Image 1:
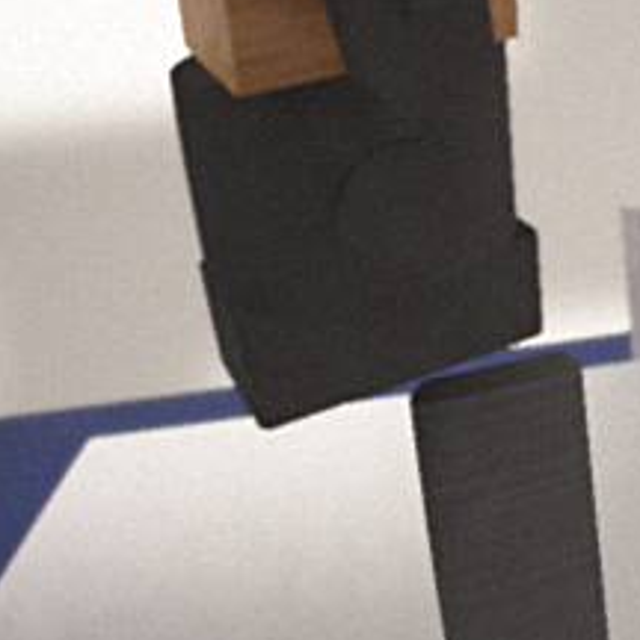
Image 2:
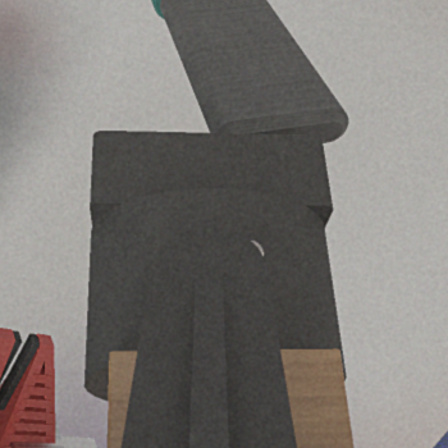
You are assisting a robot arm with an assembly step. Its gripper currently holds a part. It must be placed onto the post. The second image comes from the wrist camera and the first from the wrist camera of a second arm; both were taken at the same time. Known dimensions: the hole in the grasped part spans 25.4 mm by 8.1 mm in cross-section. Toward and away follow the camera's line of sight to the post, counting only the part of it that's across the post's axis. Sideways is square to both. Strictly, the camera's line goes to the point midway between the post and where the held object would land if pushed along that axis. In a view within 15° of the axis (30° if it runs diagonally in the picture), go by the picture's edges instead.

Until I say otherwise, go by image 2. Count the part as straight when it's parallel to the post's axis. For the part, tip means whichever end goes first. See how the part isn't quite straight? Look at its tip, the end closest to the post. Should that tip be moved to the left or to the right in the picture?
Left
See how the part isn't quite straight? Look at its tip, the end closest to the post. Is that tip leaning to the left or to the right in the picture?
Right
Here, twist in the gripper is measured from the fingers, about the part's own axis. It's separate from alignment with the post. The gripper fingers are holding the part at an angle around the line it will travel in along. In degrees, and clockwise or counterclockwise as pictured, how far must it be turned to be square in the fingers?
4 degrees, counterclockwise
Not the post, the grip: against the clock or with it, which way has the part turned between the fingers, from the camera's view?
with
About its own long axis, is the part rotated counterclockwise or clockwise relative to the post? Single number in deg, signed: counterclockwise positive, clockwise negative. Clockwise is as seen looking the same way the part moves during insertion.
-4
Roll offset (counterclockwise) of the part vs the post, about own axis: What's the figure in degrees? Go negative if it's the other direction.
-4
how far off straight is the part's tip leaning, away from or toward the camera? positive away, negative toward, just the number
-14°
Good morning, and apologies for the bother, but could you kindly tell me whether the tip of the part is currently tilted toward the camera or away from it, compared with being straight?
Toward
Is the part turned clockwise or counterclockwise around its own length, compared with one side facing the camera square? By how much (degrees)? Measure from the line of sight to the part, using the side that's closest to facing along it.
clockwise, 6°
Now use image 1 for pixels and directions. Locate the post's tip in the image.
[496, 367]
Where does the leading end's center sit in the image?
[380, 348]
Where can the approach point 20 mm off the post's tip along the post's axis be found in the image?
[480, 208]
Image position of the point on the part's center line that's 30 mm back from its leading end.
[346, 103]
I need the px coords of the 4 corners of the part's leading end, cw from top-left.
[219, 359], [477, 277], [548, 335], [262, 435]
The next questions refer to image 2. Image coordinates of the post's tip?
[285, 137]
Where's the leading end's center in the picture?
[205, 167]
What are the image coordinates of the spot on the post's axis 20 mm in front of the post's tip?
[324, 207]
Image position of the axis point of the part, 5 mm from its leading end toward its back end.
[206, 192]
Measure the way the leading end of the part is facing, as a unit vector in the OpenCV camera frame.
[-0.04, -0.89, 0.46]
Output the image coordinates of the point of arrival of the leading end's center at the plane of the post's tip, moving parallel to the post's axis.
[198, 149]
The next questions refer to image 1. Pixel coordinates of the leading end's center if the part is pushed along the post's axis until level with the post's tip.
[386, 391]
